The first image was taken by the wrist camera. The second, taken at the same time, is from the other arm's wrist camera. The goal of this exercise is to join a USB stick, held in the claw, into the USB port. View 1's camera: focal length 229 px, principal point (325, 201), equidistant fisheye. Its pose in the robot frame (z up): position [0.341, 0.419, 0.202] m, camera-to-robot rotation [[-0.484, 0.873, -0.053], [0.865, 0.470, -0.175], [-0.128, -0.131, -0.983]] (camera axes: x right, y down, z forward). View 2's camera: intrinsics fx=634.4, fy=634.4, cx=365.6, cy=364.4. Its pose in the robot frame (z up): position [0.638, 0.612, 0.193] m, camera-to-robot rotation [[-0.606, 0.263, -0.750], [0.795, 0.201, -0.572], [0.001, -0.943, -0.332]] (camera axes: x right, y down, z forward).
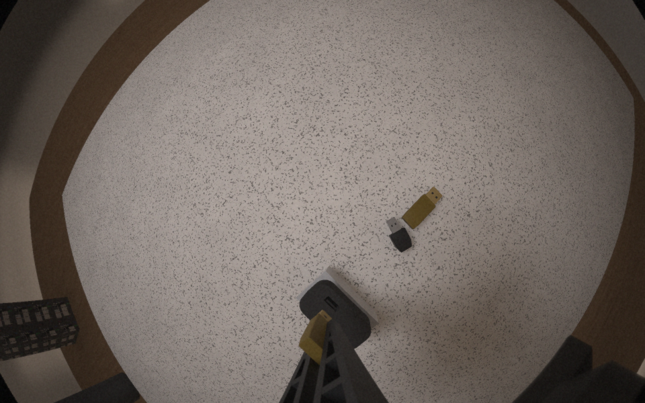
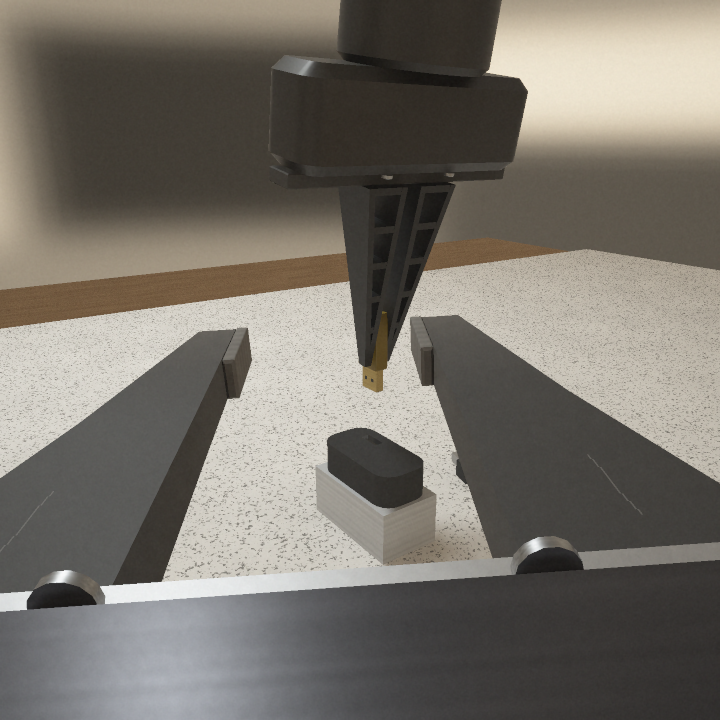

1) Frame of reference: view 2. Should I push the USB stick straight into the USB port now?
Yes. It's lined up and straight, so slide it straight in.
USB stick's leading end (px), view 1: (327, 318)
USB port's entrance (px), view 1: (332, 303)
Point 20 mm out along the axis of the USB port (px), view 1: (328, 313)
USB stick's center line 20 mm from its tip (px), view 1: (322, 332)
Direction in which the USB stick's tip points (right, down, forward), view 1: [0.13, 0.13, 0.98]
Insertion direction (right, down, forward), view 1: [0.13, 0.13, 0.98]
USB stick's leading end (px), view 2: (372, 388)
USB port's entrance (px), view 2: (372, 439)
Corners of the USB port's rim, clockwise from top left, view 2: (361, 437), (368, 434), (382, 442), (375, 445)
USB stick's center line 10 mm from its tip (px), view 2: (372, 370)
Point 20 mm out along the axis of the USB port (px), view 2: (372, 405)
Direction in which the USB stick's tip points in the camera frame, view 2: [0.00, 0.94, 0.33]
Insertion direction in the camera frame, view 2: [0.00, 0.94, 0.33]
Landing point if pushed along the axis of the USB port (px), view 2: (372, 439)
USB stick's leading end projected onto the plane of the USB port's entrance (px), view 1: (332, 303)
